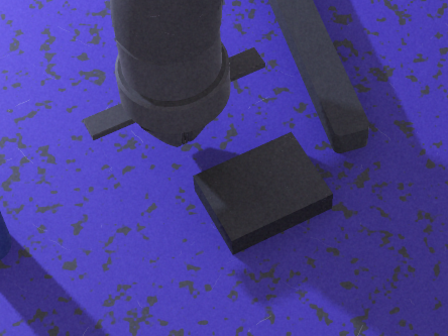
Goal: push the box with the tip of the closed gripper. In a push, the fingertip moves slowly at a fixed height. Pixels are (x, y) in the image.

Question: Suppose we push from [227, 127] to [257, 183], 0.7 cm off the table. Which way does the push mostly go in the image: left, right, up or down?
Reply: down

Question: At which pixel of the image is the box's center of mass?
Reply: [262, 192]

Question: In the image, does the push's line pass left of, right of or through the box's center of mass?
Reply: Through it

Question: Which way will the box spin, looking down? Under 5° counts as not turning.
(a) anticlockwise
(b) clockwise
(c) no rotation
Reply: c
